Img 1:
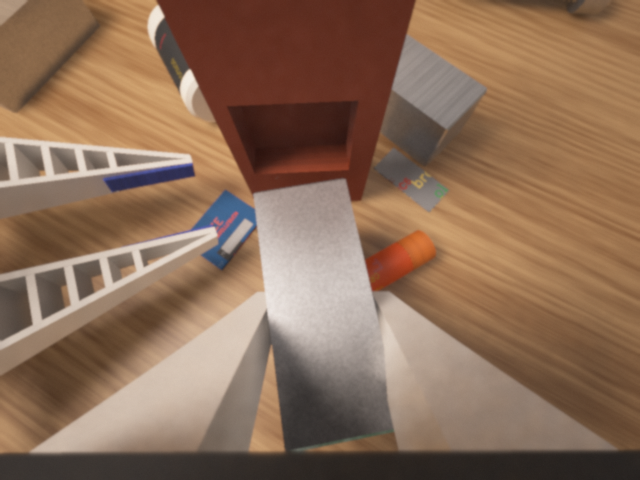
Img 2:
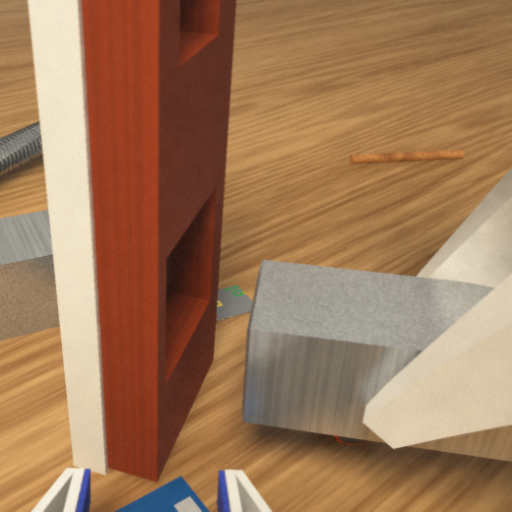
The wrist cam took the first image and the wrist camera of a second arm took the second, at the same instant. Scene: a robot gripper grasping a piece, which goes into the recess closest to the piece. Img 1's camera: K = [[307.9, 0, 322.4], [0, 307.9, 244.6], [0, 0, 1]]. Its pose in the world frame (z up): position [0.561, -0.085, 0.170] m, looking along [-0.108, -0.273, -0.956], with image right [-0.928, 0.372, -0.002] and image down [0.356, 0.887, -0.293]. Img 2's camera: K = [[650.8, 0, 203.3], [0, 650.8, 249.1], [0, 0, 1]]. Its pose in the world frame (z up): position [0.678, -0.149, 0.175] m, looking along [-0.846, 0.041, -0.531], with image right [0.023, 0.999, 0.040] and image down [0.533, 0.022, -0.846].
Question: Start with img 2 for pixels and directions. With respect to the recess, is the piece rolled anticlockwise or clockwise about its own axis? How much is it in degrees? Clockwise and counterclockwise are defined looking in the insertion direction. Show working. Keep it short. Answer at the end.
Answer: Across its tip, its midline runs from [248, 378] to [254, 294]
Matched to the recess, that would run from [248, 378] to [254, 294]
So it's rolled about 0°
Answer: 0°
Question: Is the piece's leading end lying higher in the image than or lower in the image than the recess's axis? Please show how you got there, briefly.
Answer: Tip at [250, 338], recess at [191, 282]
Gap along the axis ≈ 16.2 mm
Pushed straight in, it lands at [190, 324]
Its miss has a component of 40.5 px toward the bottom of the picture
Scale that way ≈ 3.96 px/mm
Offset = 40.5 / 3.96 = 10.2 mm
Answer: Lower
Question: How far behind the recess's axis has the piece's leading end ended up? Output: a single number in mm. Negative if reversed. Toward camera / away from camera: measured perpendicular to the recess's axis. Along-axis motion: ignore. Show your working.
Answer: Img 2: tip at [250, 338], recess at [191, 282]
Img 1: tip at [302, 204], recess at [298, 143]
Let g be the gap along the axis, d the offset away from img 2's camera, and s the offset downward in img 2
s ≈ 10.2 mm
In img 2 it looks 17.7 mm out along the axis: 0.97 g + 0.24 d - 0.01 s = 17.7
In img 1 it looks 0.9 mm across the axis (right is positive): 0.82 d - 0.57 s = 0.9
Solving: g = 16.3 mm, d = 8.2 mm
Answer: 8.2
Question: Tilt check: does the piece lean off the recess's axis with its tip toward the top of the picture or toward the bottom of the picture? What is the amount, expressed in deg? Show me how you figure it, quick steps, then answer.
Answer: Tip at [250, 338]
30 mm back along its center line: [372, 353]
If it were straight, that would be at [371, 366]
The difference has a component of 12.2 px toward the top of the picture
At about 4.12 px/mm, that's 12.2 / 4.12 = 3.0 mm
Its rear end leans asin(3.0 / 30) = 6° that way, so its tip points toward the bottom of the picture
Answer: Down, 6°
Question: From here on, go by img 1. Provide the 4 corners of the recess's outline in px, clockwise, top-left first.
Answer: [226, 106], [358, 100], [348, 169], [254, 174]
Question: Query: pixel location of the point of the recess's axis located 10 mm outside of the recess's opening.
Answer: [298, 170]
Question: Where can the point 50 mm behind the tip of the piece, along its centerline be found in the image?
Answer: [328, 349]
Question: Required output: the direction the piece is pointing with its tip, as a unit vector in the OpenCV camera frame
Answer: [-0.18, -0.93, 0.31]
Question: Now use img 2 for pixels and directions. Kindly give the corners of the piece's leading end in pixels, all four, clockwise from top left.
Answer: [260, 263], [254, 345], [241, 416], [247, 329]
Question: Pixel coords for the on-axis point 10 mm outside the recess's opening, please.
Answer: [230, 291]
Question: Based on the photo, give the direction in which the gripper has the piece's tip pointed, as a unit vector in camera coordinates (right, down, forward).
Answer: [-0.98, -0.11, 0.14]
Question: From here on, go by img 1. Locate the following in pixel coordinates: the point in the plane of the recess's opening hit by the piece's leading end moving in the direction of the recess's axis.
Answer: [301, 164]
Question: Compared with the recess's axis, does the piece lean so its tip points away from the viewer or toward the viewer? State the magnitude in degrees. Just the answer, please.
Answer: Away, 2°
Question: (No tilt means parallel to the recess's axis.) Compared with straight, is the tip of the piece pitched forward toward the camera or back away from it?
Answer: The tip is pitched back away from the camera.
